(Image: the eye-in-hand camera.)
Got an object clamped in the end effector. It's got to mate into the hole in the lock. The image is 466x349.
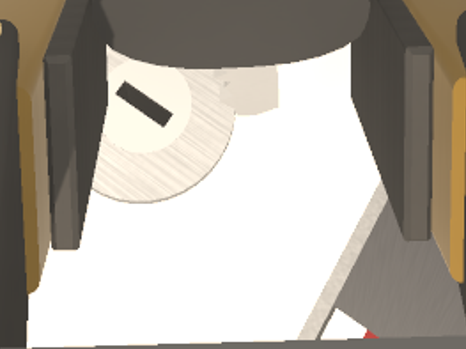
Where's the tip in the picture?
[246, 108]
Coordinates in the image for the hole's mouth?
[143, 103]
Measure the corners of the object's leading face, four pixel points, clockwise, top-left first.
[236, 101], [255, 100], [256, 115], [236, 116]
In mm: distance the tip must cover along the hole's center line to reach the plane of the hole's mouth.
19.0 mm
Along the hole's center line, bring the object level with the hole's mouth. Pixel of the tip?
[242, 151]
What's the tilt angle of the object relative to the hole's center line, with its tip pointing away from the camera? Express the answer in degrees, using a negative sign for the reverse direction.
1.6
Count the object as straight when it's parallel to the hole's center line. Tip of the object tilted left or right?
Right
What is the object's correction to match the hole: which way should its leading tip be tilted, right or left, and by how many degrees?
Left, 4.6 degrees
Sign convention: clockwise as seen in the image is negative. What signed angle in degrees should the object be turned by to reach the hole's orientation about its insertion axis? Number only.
-35.4
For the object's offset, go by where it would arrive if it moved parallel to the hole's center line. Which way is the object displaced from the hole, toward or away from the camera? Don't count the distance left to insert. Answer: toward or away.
toward
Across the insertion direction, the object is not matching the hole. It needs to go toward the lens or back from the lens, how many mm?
Back from the lens, 7.9 mm.
